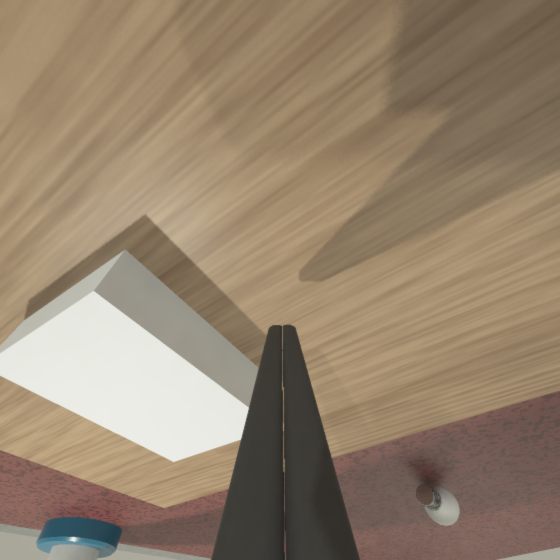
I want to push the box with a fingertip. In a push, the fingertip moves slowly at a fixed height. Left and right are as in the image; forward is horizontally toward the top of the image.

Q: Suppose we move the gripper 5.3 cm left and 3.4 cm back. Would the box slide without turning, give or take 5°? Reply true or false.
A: true

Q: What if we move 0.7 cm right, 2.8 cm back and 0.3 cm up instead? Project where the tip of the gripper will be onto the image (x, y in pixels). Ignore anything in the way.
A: (296, 372)

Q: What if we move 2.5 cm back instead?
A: (281, 364)
